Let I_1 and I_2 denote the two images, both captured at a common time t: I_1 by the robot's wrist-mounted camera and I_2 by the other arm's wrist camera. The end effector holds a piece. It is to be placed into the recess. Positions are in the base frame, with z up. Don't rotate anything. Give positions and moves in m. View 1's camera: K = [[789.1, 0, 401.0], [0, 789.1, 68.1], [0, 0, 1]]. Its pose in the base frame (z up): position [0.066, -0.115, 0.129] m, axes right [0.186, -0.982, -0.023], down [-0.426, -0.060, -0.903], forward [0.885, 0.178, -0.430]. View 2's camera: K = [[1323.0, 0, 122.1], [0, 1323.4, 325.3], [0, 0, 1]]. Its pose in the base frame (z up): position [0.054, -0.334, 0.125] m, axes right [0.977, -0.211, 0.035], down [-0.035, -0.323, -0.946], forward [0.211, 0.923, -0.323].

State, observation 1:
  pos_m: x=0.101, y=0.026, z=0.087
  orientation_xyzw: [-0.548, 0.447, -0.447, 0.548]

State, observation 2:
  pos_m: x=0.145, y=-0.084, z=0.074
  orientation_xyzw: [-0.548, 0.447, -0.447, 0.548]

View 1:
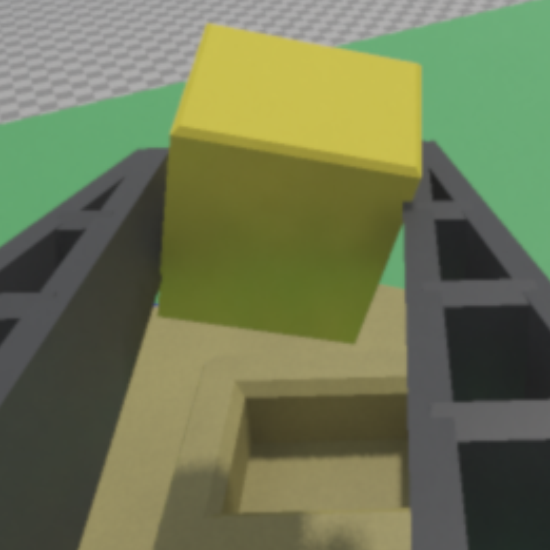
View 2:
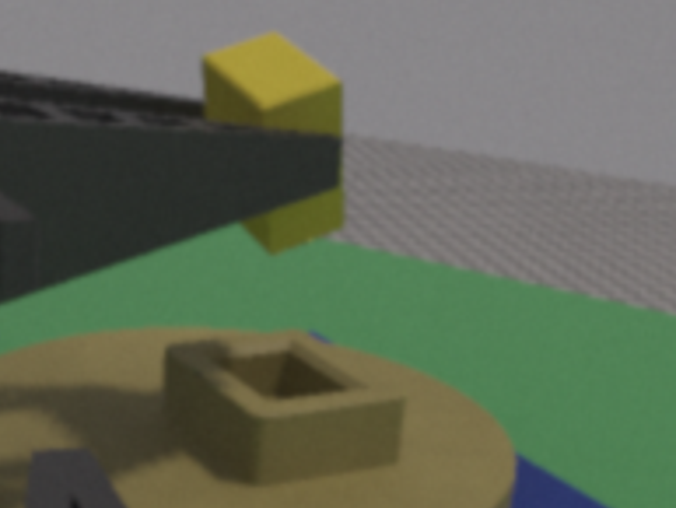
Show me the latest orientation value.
[-0.548, 0.447, -0.447, 0.548]
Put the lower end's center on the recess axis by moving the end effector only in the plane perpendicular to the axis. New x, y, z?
x=0.146, y=-0.089, z=0.074
